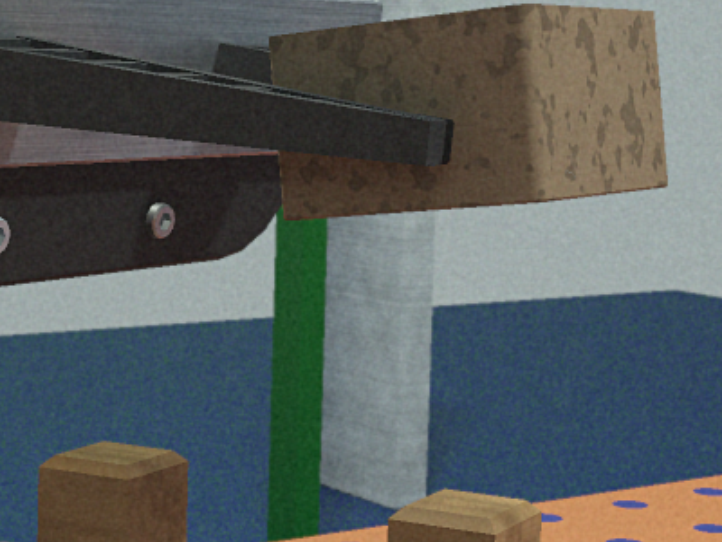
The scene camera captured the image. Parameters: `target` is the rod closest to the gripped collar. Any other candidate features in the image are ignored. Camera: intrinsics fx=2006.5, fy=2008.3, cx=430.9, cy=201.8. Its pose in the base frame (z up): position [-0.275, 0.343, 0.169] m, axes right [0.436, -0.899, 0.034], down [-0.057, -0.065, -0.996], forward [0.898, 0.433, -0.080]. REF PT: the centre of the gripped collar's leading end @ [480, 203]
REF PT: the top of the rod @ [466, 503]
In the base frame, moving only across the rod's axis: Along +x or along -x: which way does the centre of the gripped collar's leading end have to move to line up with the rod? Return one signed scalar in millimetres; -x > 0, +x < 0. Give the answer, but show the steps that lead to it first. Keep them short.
Move right ≈ -0.4 mm, along [0.41, -0.91, 0.00]
Move farther from the camera ≈ -0.3 mm, along [0.91, 0.41, 0.00]
x: -0.4 × 0.41 + -0.3 × 0.91 = -0.4 mm
Final answer: 0.4
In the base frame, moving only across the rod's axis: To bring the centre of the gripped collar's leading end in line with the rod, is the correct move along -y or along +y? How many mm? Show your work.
Move right ≈ -0.4 mm, along [0.41, -0.91, 0.00]
Move farther from the camera ≈ -0.3 mm, along [0.91, 0.41, 0.00]
y: -0.4 × -0.91 + -0.3 × 0.41 = 0.2 mm
Final answer: 0.2 mm +y
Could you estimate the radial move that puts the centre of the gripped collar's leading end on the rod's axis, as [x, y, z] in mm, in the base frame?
[-0.5, 0.3, 0.0]
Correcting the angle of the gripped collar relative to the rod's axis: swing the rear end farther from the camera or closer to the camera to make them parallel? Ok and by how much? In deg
3° closer
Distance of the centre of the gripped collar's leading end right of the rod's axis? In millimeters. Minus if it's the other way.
0.4
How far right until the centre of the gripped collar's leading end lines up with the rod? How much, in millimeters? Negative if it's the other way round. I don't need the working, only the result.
-0.4
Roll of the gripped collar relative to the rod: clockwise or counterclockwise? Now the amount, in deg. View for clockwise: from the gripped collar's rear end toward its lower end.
5° clockwise
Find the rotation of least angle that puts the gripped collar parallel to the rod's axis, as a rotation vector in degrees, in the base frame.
[8, 0, 0]
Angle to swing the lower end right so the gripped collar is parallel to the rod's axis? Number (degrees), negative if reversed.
-7
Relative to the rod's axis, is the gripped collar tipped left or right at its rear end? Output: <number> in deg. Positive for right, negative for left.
-7
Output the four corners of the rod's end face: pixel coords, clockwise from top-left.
[404, 506], [444, 488], [526, 500], [489, 518]
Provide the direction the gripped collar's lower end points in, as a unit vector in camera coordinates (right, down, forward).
[0.08, 1.00, 0.02]
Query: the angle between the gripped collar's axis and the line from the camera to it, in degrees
89
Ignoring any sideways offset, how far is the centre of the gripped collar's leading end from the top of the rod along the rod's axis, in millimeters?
35.9 mm
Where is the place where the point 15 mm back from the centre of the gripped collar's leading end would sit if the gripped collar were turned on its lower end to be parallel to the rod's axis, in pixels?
[485, 76]
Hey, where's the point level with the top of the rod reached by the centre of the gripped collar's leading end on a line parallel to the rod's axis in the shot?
[469, 502]
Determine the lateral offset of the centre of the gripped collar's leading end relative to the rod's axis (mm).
0.5
